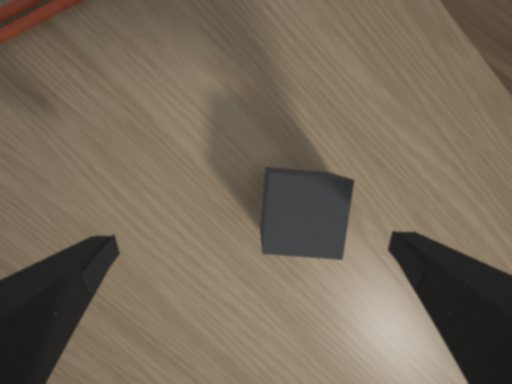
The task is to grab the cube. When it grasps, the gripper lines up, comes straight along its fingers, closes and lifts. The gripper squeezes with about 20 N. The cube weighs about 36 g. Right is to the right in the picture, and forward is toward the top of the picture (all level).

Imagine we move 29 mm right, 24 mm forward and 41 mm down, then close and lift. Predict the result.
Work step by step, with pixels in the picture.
Open fingertips: (216, 167) and (409, 165)
Their height above the table: 8 mm
Way in: clear.
The fingers overlap it by 28 mm from their tips.
Width at the pads: 34 mm
Once gripped, the pads press on it head-on.
Weight: about 36 g
Center of mass: (299, 208)
The pads can hold that.
Answer: It's held firmly, and lifts cleanly.
